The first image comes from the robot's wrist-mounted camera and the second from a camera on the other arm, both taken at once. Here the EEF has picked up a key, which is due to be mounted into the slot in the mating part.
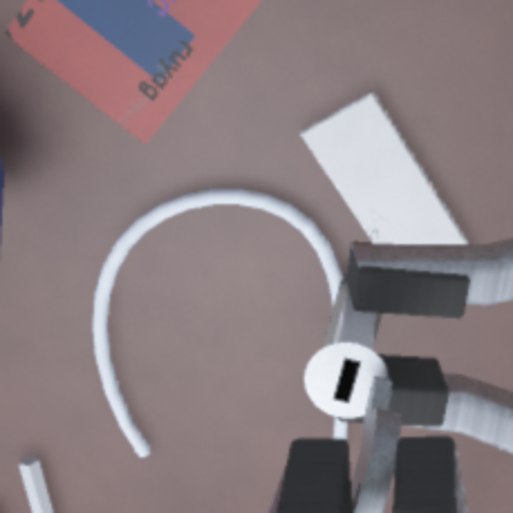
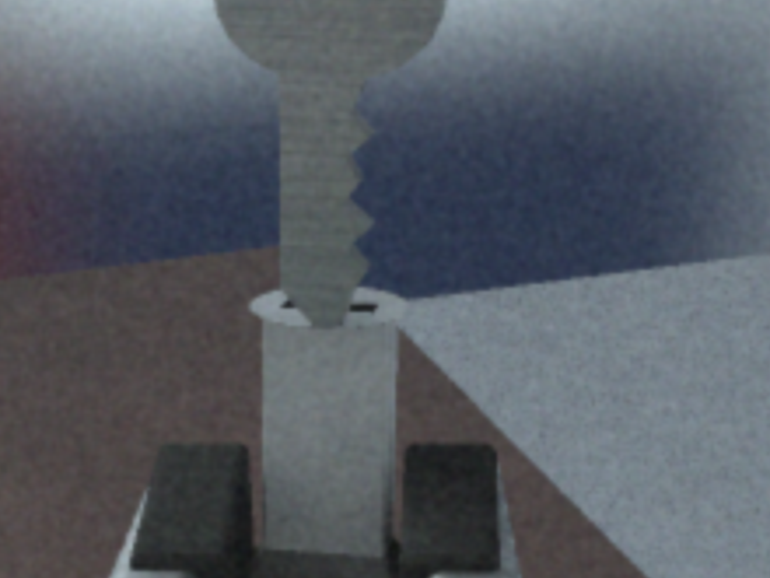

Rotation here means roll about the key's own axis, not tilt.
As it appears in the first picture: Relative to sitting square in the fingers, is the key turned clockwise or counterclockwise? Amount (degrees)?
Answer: 17° clockwise
